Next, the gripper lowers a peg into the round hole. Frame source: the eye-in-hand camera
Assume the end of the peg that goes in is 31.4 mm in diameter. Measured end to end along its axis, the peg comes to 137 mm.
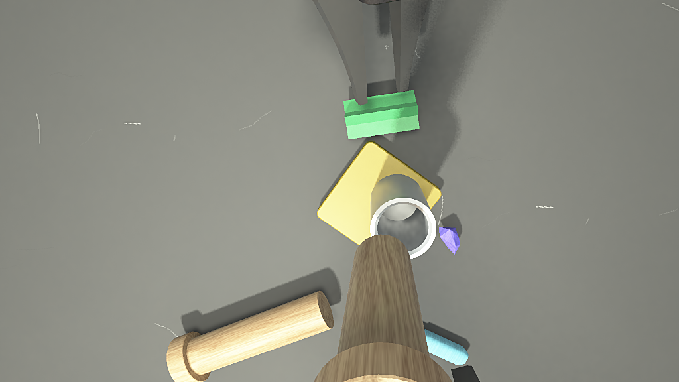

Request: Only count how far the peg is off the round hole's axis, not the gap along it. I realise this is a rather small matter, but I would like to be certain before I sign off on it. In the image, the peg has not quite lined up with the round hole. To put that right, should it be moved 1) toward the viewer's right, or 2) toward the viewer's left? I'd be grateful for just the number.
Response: 1
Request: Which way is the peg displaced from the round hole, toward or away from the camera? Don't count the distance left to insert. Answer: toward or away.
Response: away
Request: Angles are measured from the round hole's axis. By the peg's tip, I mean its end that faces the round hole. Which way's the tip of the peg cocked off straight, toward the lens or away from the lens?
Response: Away
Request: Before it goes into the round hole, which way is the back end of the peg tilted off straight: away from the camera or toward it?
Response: The back end is tilted 4° toward the camera.
